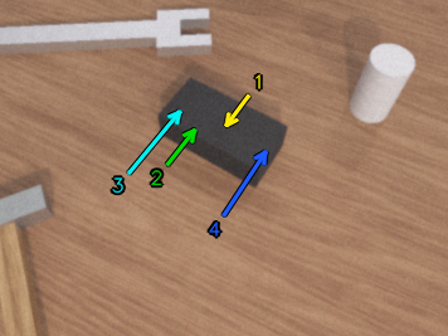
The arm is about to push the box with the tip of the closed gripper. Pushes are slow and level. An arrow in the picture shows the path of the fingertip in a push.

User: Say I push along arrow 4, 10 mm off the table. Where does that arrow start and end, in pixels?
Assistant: From (224, 215) to (265, 152)

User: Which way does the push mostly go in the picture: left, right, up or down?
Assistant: up

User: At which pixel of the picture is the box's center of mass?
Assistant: (221, 130)

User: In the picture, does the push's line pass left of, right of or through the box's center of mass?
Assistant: Right of it

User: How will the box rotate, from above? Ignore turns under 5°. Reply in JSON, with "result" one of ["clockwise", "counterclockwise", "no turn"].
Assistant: {"result": "counterclockwise"}
